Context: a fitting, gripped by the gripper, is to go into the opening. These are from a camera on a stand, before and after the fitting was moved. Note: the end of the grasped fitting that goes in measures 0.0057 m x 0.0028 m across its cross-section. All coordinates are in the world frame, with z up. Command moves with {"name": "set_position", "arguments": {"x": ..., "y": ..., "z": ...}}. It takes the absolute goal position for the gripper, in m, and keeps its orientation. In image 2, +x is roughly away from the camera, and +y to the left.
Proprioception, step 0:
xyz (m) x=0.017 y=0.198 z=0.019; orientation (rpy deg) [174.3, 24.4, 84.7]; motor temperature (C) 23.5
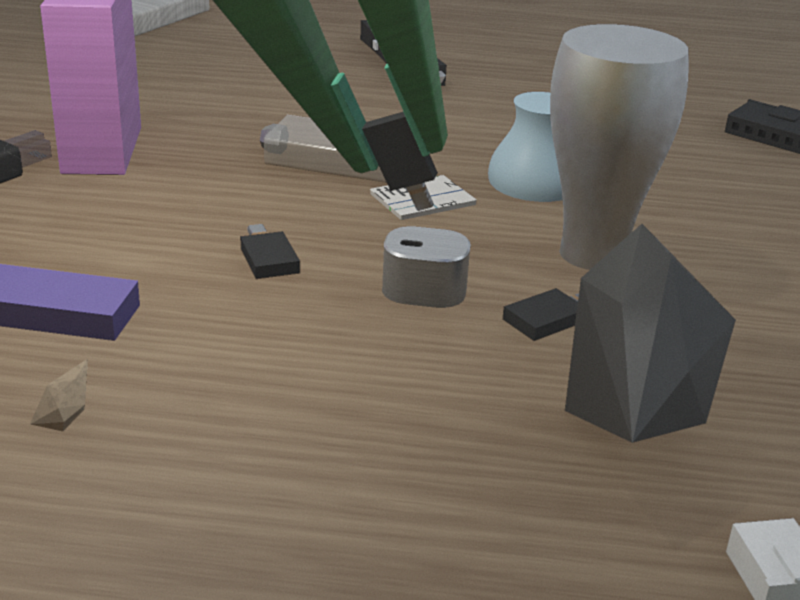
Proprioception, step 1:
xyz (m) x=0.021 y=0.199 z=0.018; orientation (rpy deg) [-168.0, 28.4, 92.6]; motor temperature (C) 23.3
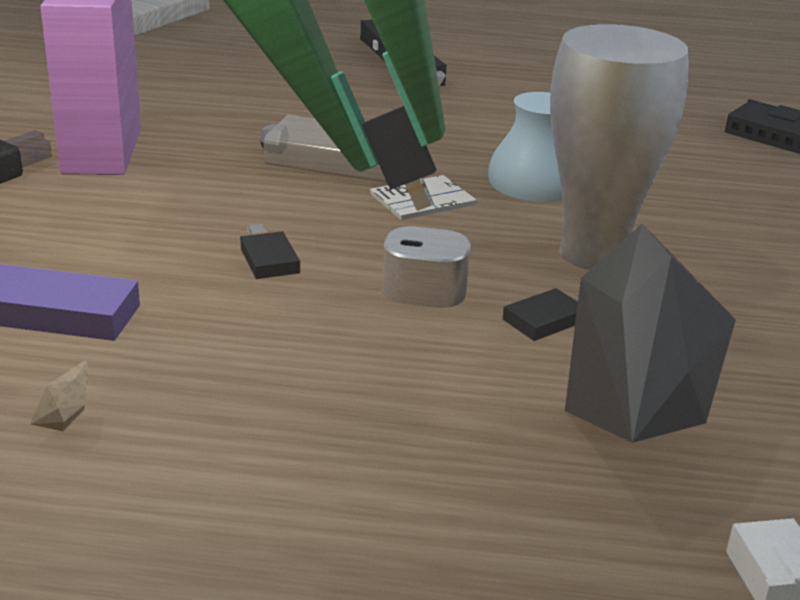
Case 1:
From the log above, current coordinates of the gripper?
x=0.021 y=0.199 z=0.018
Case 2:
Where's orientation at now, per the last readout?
[-168.0, 28.4, 92.6]
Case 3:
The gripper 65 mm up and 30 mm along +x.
{"name": "set_position", "arguments": {"x": 0.051, "y": 0.199, "z": 0.083}}
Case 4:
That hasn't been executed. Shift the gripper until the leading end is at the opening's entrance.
{"name": "set_position", "arguments": {"x": 0.021, "y": 0.203, "z": 0.005}}
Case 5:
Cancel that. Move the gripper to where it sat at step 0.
{"name": "set_position", "arguments": {"x": 0.017, "y": 0.198, "z": 0.019}}
